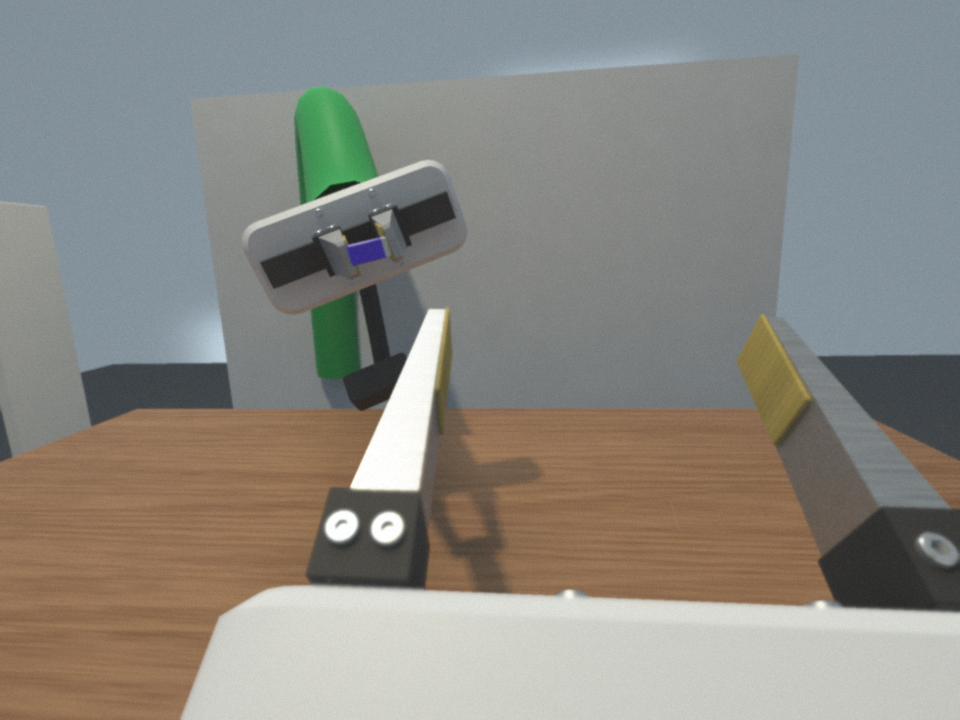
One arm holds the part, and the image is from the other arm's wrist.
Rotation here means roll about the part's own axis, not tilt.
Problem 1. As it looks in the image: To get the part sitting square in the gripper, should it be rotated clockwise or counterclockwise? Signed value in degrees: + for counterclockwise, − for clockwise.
7
